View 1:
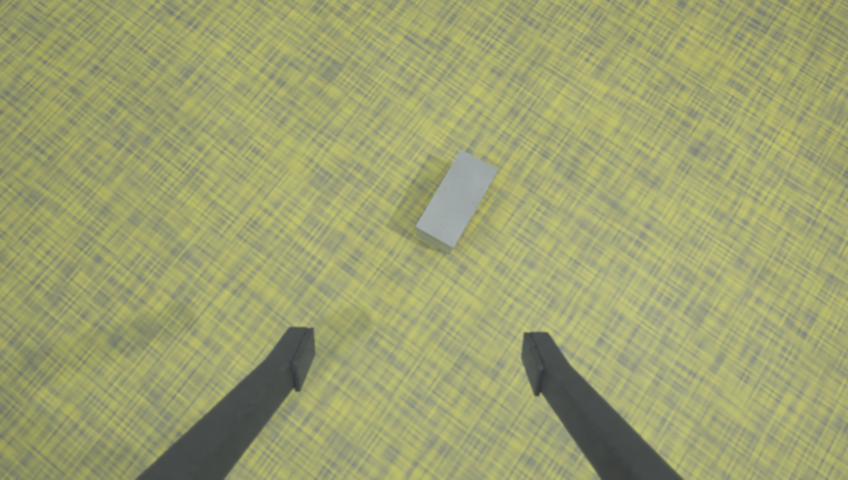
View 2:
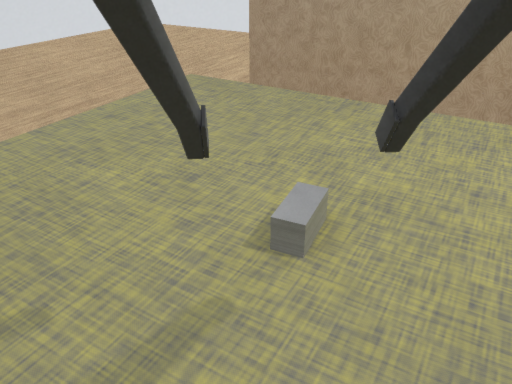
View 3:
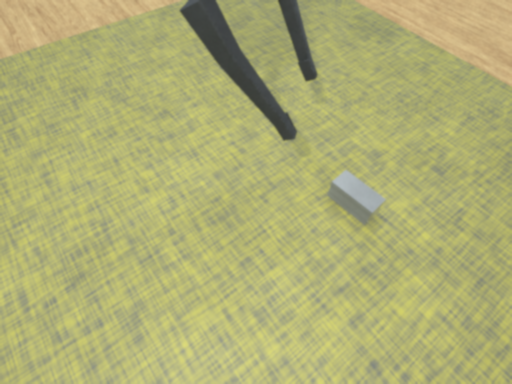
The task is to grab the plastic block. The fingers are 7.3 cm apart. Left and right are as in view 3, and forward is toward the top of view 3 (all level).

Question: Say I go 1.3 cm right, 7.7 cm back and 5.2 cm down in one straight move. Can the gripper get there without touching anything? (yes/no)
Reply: yes
